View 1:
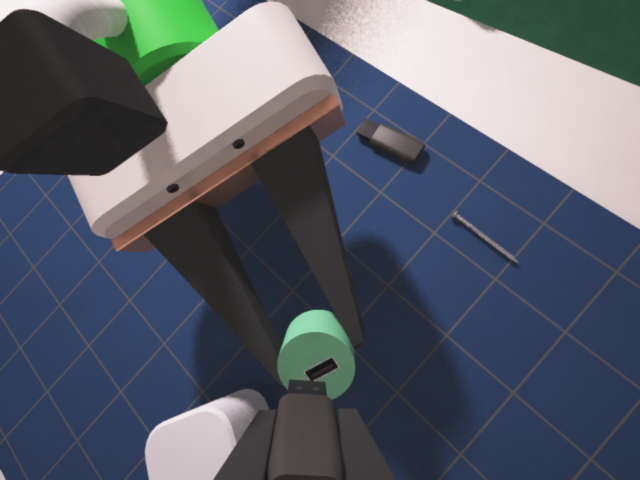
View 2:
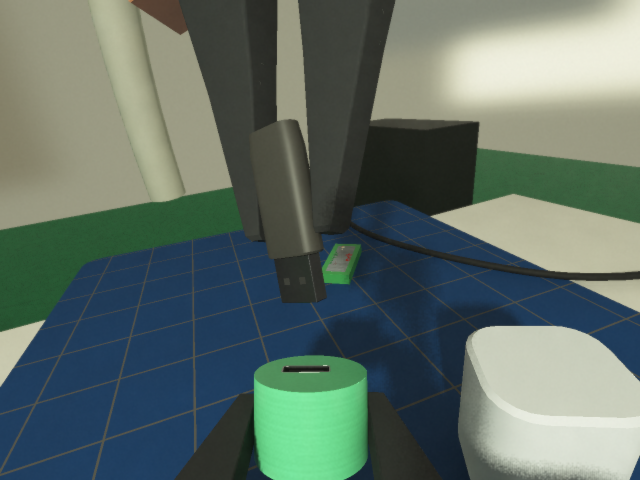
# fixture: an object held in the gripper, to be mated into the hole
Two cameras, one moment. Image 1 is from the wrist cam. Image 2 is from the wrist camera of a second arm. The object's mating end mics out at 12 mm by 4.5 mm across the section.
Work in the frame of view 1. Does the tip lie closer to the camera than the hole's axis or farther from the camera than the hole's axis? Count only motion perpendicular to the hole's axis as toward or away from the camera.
Closer

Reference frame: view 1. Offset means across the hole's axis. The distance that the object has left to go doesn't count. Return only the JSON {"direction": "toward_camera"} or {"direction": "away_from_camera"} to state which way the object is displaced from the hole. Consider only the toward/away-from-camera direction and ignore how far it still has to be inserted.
{"direction": "toward_camera"}

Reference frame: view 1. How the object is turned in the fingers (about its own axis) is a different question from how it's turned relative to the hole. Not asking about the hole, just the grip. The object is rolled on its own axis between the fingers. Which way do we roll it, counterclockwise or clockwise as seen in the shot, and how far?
Counterclockwise, 5.7°

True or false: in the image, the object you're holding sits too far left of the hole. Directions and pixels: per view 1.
True

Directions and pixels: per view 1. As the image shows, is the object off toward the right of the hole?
No

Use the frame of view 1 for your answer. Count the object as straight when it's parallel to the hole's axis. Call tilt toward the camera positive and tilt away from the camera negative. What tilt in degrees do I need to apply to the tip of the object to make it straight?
+10.0°

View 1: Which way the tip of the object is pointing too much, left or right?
It points too much to the left.

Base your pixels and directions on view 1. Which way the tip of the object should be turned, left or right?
It should be turned to the right.

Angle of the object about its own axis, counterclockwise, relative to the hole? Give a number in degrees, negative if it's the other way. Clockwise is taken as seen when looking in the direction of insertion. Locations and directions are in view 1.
-36.5

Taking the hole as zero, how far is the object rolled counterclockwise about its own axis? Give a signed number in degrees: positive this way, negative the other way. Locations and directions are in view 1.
-36.5
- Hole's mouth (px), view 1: [321, 369]
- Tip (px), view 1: [306, 386]
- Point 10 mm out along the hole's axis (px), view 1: [320, 385]
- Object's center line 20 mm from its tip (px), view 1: [306, 421]
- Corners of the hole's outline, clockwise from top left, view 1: [304, 371], [331, 357], [338, 367], [311, 381]
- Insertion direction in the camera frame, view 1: [0.05, -0.21, 0.98]
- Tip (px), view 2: [304, 300]
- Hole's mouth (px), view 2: [306, 368]
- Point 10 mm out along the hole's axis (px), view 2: [305, 332]
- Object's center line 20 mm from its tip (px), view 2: [290, 224]
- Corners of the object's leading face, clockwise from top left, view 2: [281, 303], [292, 298], [327, 297], [317, 302]
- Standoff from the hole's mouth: 1.95 cm
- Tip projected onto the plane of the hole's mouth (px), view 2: [304, 377]
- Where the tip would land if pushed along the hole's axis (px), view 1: [311, 355]

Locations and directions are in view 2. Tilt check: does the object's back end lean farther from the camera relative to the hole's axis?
No

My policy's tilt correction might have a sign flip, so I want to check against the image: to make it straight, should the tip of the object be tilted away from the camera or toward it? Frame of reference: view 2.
The tip should be tilted toward the camera.
